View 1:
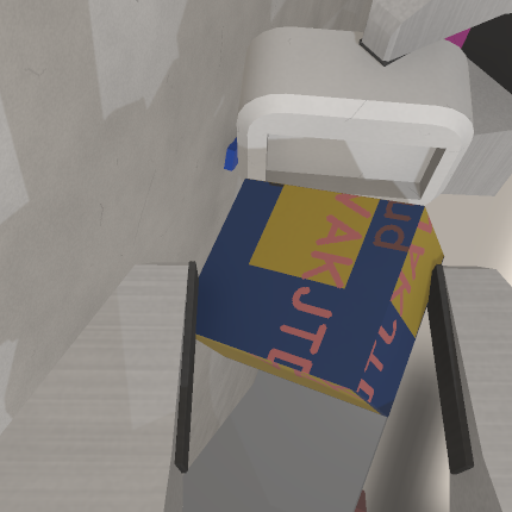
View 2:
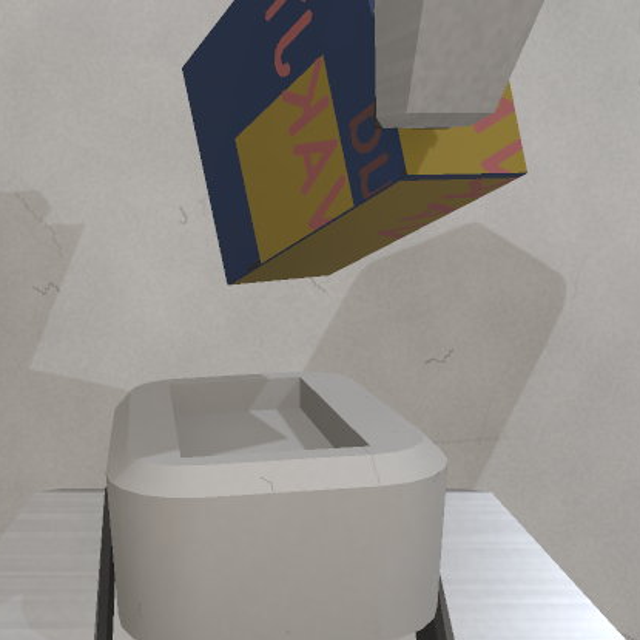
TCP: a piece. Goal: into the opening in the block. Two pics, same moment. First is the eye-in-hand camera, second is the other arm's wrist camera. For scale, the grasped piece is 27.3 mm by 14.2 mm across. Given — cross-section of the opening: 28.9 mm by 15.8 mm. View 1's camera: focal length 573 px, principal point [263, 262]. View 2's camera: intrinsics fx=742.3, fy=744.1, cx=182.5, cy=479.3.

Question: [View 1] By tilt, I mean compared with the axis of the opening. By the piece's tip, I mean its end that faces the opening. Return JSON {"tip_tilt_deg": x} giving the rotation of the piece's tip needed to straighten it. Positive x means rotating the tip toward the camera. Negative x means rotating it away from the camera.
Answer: {"tip_tilt_deg": -6}
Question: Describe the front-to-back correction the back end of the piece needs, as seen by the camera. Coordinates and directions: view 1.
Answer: Leaning toward the camera
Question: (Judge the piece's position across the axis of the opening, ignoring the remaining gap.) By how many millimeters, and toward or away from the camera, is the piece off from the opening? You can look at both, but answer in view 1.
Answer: 11 mm toward the camera.
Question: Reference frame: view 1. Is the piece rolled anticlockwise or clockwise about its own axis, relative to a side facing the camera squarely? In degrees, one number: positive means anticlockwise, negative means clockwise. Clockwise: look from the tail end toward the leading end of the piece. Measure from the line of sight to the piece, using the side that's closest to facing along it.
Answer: 28
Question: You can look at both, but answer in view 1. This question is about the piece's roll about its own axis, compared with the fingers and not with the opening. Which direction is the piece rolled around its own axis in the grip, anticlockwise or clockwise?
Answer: Anticlockwise
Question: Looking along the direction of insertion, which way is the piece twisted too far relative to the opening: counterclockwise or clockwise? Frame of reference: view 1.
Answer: counterclockwise
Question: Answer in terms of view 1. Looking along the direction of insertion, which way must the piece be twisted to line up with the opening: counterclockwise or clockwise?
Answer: clockwise
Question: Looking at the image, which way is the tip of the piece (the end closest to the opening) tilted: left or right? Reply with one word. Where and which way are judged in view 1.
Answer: right
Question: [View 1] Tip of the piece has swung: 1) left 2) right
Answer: 2
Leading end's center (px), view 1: [343, 216]
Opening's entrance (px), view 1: [349, 169]
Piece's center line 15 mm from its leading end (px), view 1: [304, 309]
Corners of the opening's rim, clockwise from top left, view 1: [267, 133], [446, 148], [420, 199], [265, 187]
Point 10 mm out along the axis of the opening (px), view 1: [347, 219]
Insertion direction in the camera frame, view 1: [0.09, -0.90, 0.43]
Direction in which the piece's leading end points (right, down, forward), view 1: [0.39, -0.88, 0.26]
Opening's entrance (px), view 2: [251, 409]
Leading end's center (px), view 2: [358, 236]
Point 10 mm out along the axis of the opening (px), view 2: [249, 308]
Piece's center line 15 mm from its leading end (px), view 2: [327, 83]
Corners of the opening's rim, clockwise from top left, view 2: [168, 384], [300, 376], [370, 446], [180, 457]
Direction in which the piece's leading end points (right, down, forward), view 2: [0.21, 0.98, 0.03]
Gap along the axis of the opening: 16 mm
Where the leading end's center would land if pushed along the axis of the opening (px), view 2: [354, 398]
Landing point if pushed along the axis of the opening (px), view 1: [345, 127]
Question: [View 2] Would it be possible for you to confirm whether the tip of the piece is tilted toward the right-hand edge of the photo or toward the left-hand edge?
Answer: It is tilted toward the right-hand edge.
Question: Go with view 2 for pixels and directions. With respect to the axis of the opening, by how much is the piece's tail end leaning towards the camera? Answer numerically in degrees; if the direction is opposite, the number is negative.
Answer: -16
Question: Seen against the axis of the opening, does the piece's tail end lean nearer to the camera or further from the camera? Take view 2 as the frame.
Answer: Further
